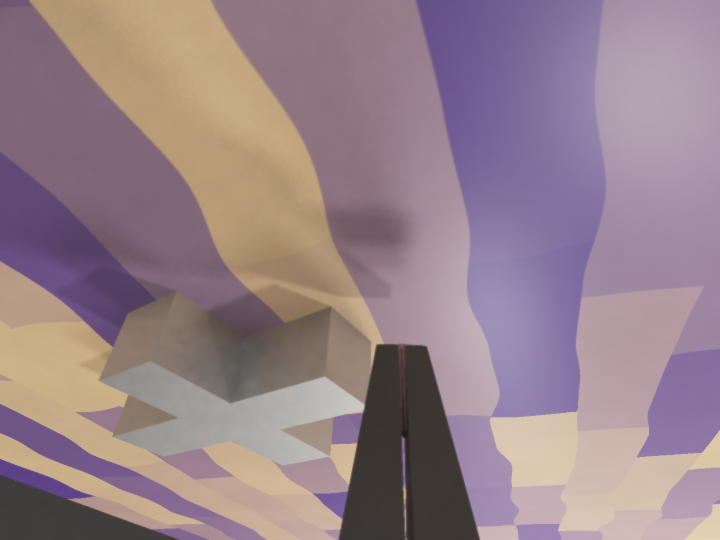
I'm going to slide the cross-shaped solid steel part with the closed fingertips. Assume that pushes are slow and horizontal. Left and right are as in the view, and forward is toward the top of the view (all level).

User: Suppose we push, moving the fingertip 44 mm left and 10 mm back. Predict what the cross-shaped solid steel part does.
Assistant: It slides, and turns counterclockwise by about 20° (seen from above).

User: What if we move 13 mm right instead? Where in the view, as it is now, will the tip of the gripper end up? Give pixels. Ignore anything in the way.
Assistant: (445, 349)

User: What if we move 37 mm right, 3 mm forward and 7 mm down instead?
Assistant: (528, 324)

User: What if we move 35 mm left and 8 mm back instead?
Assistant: (285, 358)
